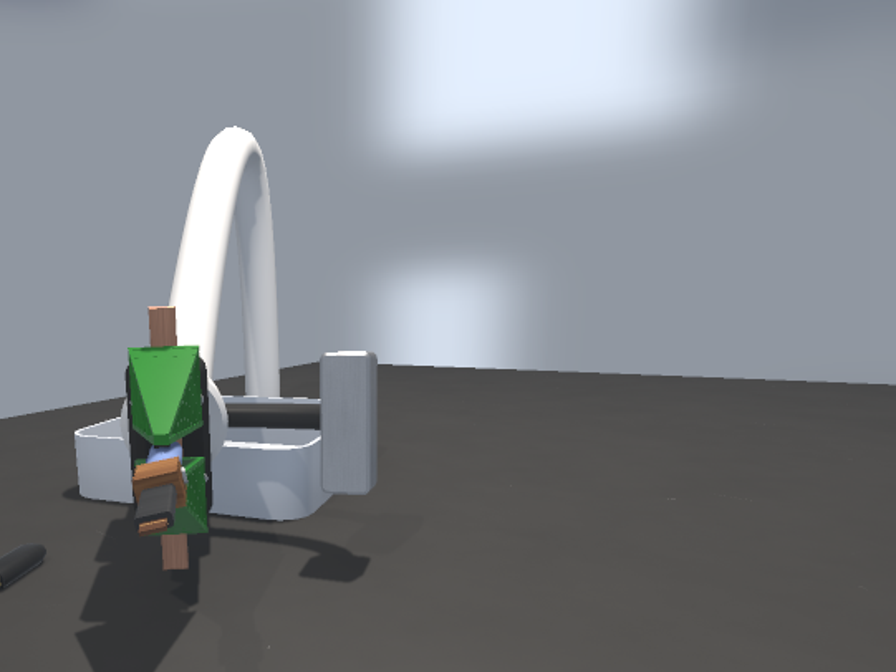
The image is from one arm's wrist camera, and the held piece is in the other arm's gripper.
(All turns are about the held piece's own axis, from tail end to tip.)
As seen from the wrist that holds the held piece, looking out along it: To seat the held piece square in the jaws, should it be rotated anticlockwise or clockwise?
Anticlockwise
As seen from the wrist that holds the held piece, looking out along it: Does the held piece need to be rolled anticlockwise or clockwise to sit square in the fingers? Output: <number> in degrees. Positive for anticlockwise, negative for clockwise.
+11
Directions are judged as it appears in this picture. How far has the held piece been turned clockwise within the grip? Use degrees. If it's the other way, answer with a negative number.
-11
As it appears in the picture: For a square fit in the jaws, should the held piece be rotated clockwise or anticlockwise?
Clockwise
